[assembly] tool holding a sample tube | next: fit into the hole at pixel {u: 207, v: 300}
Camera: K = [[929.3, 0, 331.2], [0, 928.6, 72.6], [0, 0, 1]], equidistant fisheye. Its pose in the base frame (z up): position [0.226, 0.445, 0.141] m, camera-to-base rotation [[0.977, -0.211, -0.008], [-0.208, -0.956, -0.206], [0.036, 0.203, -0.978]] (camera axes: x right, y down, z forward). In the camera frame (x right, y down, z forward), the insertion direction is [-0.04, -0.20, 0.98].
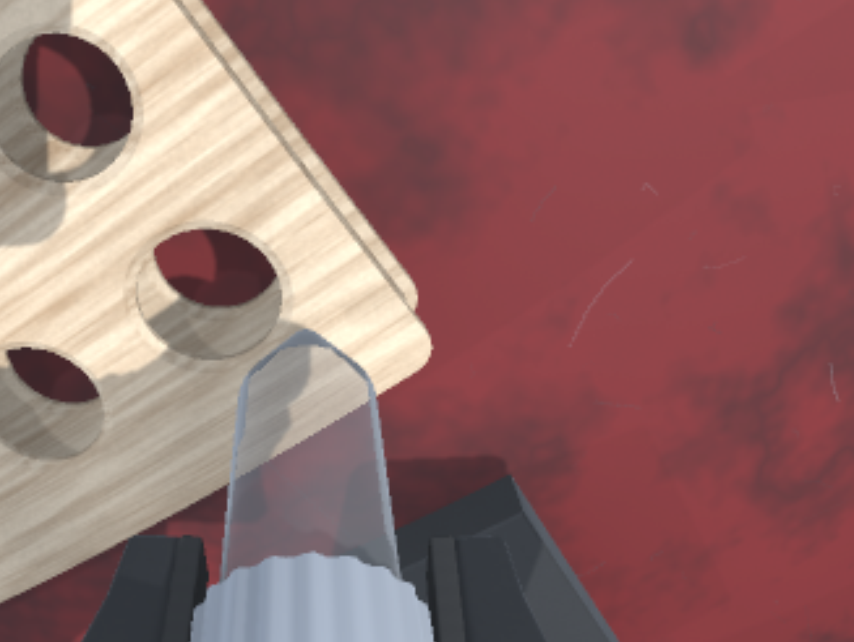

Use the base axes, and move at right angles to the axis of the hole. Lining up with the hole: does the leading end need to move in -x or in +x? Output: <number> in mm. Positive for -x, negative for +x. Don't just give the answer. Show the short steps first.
Move right ≈ -13.4 mm, along [0.95, -0.31, 0.00]
Move away from the camera ≈ -3.2 mm, along [-0.31, -0.95, 0.00]
x: -13.4 × 0.95 + -3.2 × -0.31 = -11.7 mm
=> 11.7

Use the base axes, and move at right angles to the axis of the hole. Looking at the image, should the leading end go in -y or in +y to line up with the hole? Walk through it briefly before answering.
Move right ≈ -13.4 mm, along [0.95, -0.31, 0.00]
Move away from the camera ≈ -3.2 mm, along [-0.31, -0.95, 0.00]
y: -13.4 × -0.31 + -3.2 × -0.95 = 7.2 mm
=> +y

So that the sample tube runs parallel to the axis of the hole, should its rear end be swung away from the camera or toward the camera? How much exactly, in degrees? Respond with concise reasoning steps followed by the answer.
If it were straight, the sample tube would be seen about 28° from end-on
It's seen about 30° from end-on
Its rear end leans 30 - 28 = 2° away from the camera, so its leading end points toward the camera
=> Toward, 2°

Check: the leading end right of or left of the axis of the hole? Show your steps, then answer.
Leading end at (306, 342), hole at (207, 300)
Gap along the axis ≈ 3.4 mm
Pushed straight in, it lands at (306, 330)
Its miss has a component of 100.8 px right
Scale that way ≈ 7.51 px/mm
Offset = 100.8 / 7.51 = 13.4 mm
=> Right

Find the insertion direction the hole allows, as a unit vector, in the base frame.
[0.00, 0.00, -1.00]

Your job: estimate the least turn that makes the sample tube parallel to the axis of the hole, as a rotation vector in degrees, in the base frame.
[-2, 1, 0]

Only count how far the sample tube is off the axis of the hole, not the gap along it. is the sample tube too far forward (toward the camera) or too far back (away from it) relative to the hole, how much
too far back, 3.2 mm

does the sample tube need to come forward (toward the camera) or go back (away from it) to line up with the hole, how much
forward, 3.2 mm
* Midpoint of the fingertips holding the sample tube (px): (316, 556)
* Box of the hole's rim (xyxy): [134, 231, 281, 364]
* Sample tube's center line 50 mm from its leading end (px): (311, 626)
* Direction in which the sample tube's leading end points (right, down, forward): [-0.03, -0.24, 0.97]
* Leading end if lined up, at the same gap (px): (205, 311)
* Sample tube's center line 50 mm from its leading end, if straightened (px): (314, 613)
